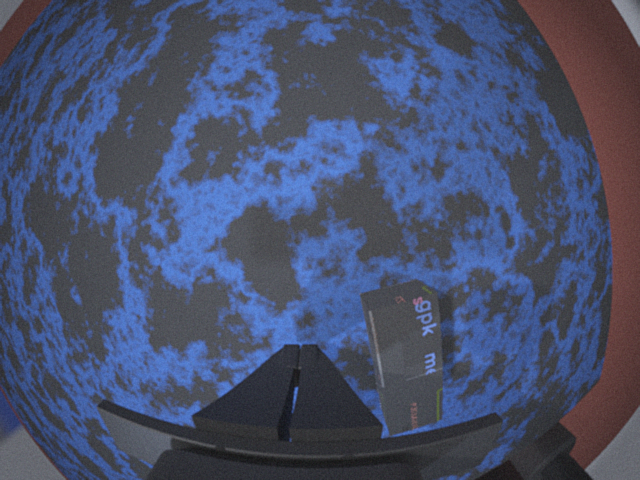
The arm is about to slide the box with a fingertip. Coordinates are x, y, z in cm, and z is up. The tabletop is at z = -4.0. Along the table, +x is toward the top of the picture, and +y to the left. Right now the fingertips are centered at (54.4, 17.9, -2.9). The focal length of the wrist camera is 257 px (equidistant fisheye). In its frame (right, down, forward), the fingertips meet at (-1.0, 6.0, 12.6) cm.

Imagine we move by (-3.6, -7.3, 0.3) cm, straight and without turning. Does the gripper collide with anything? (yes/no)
yes

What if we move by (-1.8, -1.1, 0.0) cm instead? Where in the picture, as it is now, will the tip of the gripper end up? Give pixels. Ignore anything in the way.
(321, 380)

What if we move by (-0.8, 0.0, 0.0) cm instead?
(301, 365)
